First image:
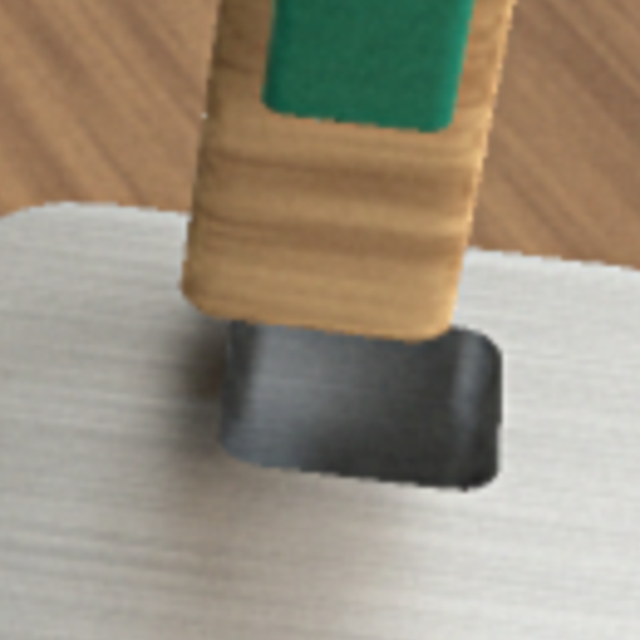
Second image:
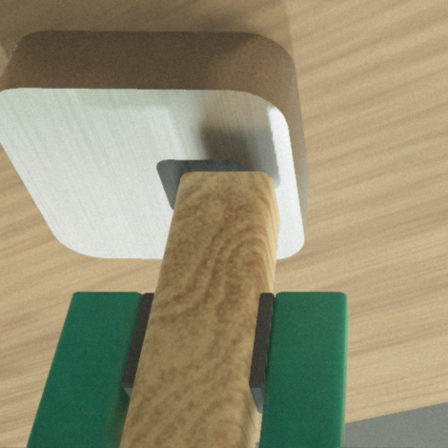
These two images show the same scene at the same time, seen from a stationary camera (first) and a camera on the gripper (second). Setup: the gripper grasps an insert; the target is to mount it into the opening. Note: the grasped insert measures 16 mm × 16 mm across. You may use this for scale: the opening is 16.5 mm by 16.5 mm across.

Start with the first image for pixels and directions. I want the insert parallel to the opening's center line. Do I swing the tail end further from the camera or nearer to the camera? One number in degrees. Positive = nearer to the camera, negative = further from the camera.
1
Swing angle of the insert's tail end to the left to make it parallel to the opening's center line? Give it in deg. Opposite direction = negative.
0
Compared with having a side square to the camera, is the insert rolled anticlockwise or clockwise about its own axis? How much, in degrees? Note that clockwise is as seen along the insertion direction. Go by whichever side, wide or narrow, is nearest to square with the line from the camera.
Anticlockwise, 2 deg
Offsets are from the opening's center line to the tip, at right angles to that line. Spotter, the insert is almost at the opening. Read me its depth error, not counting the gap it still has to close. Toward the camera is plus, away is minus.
-5.9 mm
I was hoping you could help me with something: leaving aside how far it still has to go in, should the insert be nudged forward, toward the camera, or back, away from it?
forward
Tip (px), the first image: [318, 262]
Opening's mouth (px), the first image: [362, 394]
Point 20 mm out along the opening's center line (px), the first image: [413, 108]
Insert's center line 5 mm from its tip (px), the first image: [329, 191]
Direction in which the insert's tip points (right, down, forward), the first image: [-0.04, 0.76, 0.65]
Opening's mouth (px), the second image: [207, 188]
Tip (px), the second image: [232, 197]
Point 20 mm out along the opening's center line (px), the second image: [187, 279]
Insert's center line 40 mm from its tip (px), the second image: [197, 411]
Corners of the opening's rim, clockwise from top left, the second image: [152, 159], [244, 160], [257, 216], [173, 215]
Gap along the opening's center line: 4.9 mm
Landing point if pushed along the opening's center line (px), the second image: [236, 176]
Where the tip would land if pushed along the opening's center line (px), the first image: [307, 328]
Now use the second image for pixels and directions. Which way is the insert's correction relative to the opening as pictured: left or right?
Left
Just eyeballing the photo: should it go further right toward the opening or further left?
It should go further left.
